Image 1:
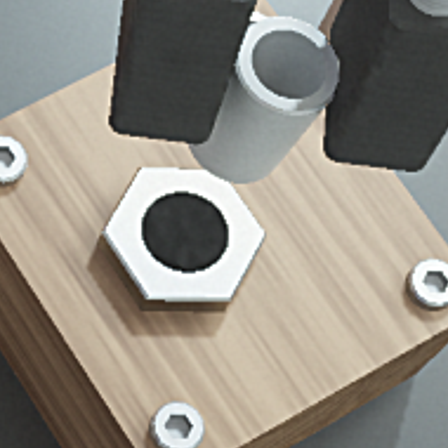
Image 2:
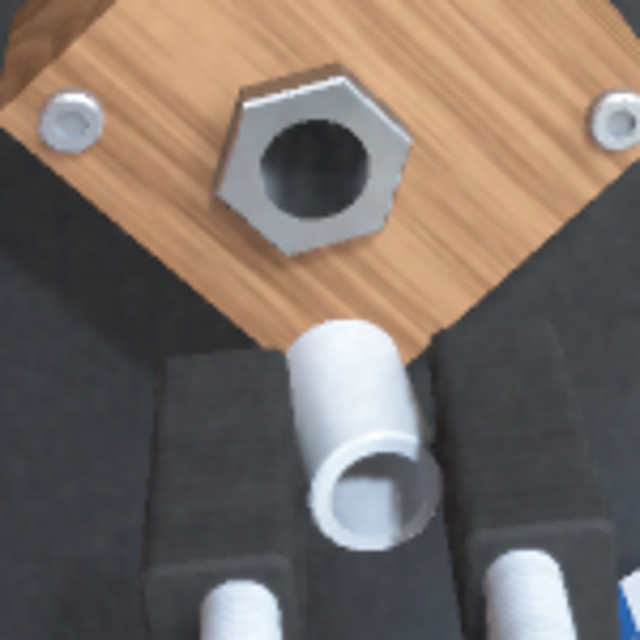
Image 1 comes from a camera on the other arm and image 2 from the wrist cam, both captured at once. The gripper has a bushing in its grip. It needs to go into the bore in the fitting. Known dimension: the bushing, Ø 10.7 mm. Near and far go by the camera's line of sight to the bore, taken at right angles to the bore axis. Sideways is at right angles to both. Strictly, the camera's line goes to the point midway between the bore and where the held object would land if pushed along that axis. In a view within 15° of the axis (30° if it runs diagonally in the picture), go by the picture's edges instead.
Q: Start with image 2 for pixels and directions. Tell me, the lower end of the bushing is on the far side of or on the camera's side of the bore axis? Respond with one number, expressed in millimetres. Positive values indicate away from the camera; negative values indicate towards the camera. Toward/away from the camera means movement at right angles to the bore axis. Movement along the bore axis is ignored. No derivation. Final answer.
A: 3.2
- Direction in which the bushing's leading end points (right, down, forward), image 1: [-0.14, 0.32, 0.94]
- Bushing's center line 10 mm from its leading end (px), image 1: [267, 93]
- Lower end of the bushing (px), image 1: [235, 137]
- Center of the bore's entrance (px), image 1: [185, 231]

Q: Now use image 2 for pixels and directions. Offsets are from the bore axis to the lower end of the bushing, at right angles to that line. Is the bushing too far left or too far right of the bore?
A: left

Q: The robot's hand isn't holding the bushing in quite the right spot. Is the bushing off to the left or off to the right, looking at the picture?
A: It's off to the left.
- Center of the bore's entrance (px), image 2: [314, 170]
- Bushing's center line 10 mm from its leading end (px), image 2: [363, 446]
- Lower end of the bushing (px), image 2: [339, 374]

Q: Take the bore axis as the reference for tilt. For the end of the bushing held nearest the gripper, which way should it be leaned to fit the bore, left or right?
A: left

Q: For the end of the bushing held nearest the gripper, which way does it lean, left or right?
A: right
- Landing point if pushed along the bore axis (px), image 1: [175, 254]
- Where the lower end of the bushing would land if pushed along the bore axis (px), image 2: [308, 200]
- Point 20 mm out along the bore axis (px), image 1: [222, 158]
